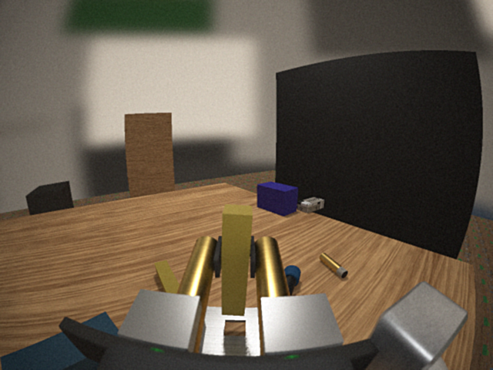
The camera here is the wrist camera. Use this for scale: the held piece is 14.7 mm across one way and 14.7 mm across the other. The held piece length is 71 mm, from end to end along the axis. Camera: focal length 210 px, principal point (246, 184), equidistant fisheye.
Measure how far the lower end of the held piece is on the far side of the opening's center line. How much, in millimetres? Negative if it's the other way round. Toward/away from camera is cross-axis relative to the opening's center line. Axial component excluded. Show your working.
Bottom at (233, 308), opening at (235, 327)
Gap along the axis ≈ 17.5 mm
Pushed straight in, it lands at (234, 323)
Its miss has a component of 3.9 px farther from the camera
Scale that way ≈ 1.03 px/mm
Offset = 3.9 / 1.03 = 3.8 mm
So: +3.8
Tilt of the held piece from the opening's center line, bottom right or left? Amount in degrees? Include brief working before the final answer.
Bottom at (233, 308)
50 mm back along its center line: (236, 245)
If it were straight, that would be at (230, 245)
The difference has a component of 5.5 px right
At about 1.82 px/mm, that's 5.5 / 1.82 = 3.0 mm
Its upper end leans asin(3.0 / 50) = 3° that way, so its bottom points left
So: left, 3°
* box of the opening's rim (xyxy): [223, 319, 246, 336]
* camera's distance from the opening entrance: 15.9 cm
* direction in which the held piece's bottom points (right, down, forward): [-0.06, 0.97, 0.22]
